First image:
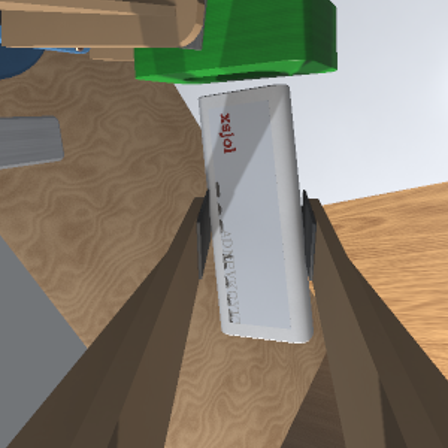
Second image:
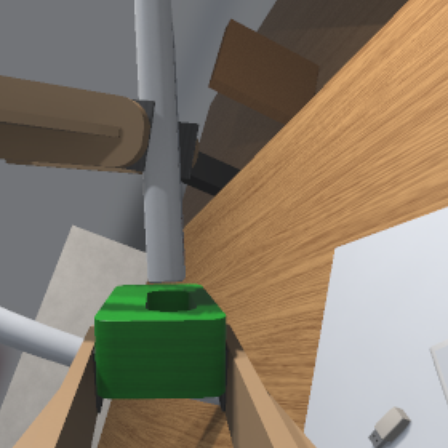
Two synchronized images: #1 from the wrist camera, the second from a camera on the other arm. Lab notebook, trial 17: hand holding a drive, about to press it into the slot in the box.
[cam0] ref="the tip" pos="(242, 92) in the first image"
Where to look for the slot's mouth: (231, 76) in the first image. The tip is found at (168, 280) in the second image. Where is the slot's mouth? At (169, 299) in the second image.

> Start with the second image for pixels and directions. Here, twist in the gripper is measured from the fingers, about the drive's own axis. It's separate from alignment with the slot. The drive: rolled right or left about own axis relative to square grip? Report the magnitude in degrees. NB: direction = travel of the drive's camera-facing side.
Right, 22°

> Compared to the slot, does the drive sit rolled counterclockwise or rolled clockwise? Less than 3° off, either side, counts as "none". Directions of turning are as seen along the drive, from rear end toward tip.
Clockwise

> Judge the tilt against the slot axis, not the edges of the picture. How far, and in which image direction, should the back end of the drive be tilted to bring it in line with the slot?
2° to the right

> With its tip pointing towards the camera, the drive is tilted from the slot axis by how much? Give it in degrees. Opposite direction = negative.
+5

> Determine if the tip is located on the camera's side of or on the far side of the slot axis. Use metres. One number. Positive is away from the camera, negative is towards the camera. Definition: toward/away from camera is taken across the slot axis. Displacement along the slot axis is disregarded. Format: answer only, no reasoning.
+0.0047

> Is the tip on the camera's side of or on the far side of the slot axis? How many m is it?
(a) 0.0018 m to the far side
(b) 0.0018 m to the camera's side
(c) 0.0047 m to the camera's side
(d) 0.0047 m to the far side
d
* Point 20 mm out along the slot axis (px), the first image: (233, 130)
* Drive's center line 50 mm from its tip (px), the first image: (255, 226)
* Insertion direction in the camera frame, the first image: [-0.03, -1.00, -0.09]
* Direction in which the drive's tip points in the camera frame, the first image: [-0.10, -0.99, -0.01]
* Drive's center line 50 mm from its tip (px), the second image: (161, 137)
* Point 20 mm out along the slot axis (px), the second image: (168, 240)
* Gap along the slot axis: 0.0060 m
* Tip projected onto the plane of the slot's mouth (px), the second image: (168, 297)
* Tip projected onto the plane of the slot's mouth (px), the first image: (241, 75)

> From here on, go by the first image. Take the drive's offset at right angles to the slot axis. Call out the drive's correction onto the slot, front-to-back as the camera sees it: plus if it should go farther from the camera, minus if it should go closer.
+2.5 mm
